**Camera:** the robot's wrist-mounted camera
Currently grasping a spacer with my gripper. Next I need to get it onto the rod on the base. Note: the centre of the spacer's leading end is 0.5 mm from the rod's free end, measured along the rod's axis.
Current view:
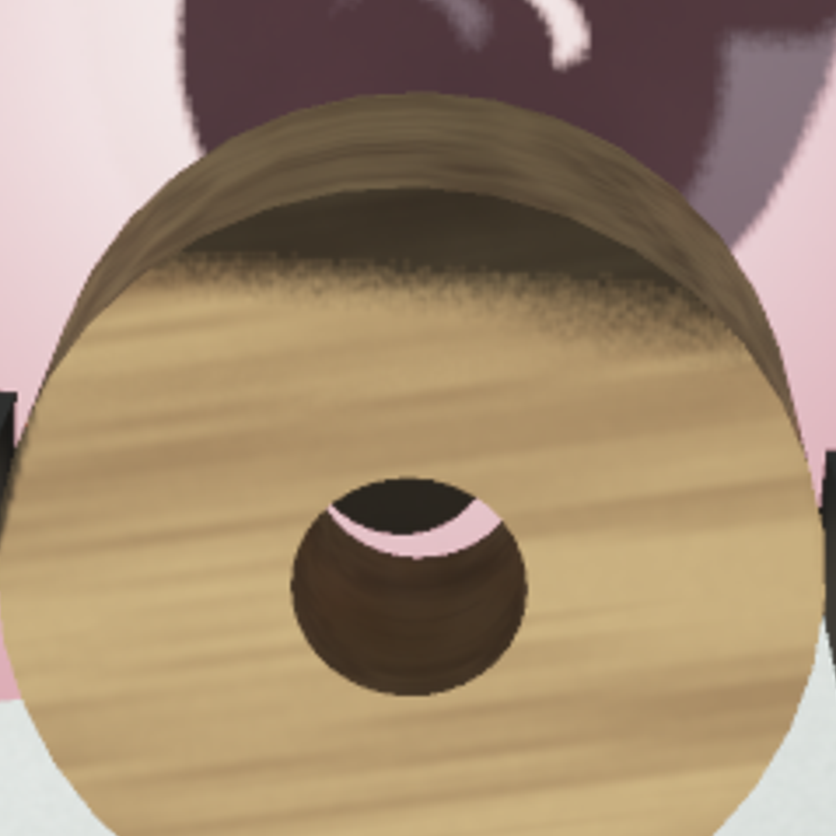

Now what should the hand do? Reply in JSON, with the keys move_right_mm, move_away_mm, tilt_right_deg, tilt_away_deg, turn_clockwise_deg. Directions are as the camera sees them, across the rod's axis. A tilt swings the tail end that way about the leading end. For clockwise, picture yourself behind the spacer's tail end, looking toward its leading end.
{"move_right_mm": -0.8, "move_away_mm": 0.0, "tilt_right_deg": -1, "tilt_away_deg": 1, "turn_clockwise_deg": 0}

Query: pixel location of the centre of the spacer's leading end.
[418, 457]

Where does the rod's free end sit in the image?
[399, 450]

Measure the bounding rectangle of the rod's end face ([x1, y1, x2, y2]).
[308, 364, 491, 535]

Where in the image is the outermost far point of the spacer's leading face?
[379, 792]

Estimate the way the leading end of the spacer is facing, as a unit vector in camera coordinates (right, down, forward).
[0.03, -0.37, 0.93]

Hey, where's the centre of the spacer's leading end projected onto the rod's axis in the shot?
[399, 455]

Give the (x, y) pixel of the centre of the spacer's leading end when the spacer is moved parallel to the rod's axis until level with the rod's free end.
[418, 452]

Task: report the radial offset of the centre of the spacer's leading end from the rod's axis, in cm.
0.08 cm
